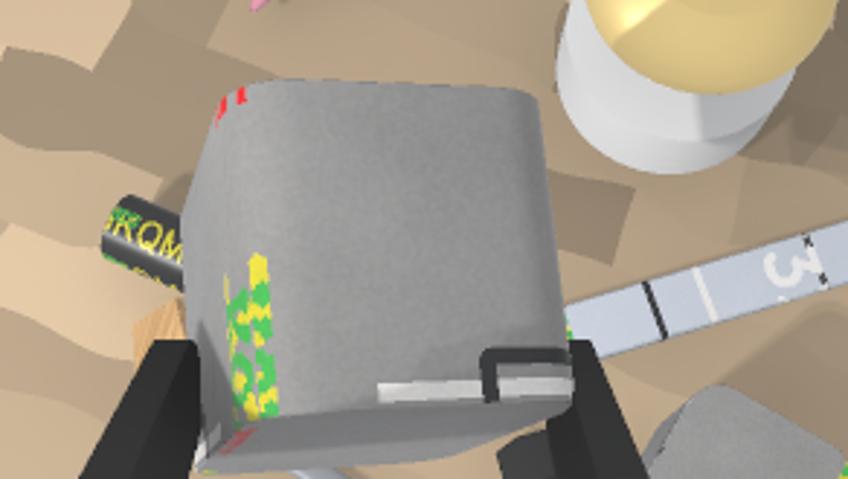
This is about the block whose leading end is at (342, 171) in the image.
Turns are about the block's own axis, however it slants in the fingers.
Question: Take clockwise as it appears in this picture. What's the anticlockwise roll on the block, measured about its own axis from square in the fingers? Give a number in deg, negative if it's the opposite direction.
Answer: -17
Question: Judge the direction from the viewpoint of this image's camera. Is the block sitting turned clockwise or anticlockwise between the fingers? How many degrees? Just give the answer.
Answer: 17° clockwise
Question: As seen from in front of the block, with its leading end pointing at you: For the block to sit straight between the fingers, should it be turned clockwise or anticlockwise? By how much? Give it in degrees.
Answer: 17° clockwise
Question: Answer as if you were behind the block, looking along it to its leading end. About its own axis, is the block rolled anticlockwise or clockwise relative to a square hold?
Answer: clockwise
